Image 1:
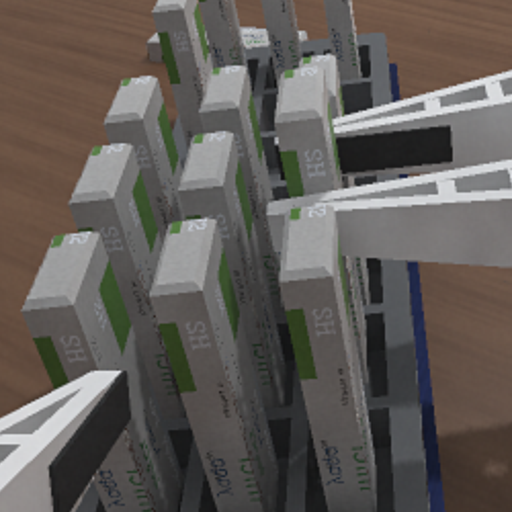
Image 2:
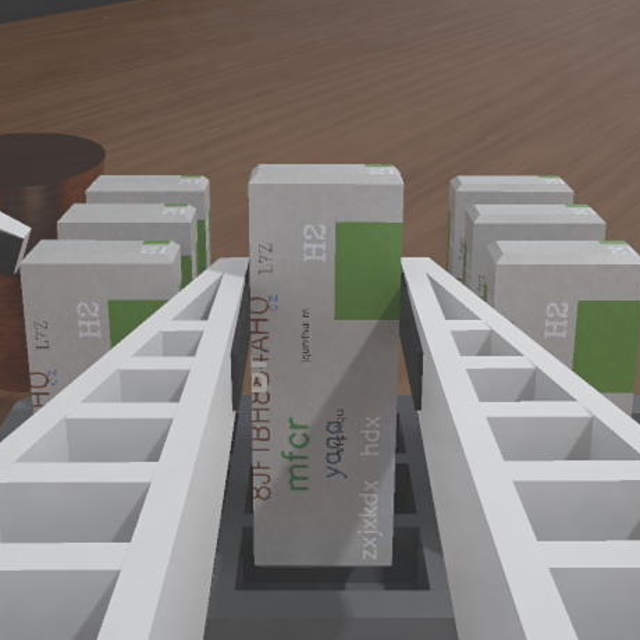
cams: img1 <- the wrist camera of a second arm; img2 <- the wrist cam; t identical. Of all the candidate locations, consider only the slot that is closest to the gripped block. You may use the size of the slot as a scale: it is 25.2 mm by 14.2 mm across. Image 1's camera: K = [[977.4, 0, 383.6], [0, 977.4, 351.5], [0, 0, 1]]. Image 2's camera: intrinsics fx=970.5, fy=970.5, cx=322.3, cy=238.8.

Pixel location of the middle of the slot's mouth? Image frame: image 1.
(348, 355)
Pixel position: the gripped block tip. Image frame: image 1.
(348, 359)
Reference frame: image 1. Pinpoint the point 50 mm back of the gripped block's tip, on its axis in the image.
(303, 110)
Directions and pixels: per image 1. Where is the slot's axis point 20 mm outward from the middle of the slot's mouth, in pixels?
(333, 267)
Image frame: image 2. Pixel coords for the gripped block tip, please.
(322, 555)
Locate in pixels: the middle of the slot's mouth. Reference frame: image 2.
(331, 556)
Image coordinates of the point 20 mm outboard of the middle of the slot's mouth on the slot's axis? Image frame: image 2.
(332, 424)
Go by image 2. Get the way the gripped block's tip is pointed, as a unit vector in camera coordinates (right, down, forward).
[-0.01, 0.96, 0.29]
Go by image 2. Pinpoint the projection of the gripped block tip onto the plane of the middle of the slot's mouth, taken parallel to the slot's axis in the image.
(322, 556)
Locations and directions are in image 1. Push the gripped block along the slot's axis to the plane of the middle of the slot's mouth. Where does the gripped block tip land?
(348, 359)
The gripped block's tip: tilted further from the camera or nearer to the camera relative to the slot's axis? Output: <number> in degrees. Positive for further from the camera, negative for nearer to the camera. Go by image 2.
0
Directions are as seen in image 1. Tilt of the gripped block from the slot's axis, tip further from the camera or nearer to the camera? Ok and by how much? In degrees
0°
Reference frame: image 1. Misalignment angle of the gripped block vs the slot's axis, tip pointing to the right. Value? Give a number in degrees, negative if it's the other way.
0
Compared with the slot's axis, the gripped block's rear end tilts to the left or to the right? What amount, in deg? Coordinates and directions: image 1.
0°
